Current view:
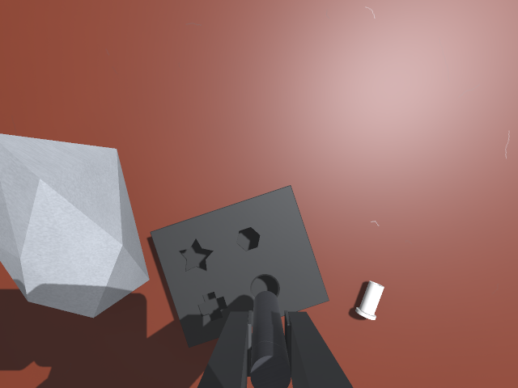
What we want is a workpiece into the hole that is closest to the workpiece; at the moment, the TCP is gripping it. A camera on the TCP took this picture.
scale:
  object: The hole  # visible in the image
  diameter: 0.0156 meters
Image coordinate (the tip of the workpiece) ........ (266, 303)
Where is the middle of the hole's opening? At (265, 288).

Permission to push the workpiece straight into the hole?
Yes. It's lined up and straight, so guide it straight in.
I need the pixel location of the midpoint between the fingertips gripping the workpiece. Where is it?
(268, 333)
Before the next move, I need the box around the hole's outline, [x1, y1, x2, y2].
[251, 275, 278, 302]
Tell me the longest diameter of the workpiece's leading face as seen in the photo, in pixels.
25
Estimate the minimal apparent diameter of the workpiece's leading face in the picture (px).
24
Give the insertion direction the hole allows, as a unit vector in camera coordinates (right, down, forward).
[0.00, 0.00, 1.00]
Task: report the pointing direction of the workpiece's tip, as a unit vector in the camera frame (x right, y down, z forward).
[0.00, 0.00, 1.00]
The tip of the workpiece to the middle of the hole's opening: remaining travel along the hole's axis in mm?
28.3 mm
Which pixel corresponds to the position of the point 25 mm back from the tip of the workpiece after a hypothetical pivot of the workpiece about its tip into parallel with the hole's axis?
(267, 322)
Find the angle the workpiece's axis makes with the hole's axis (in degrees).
0
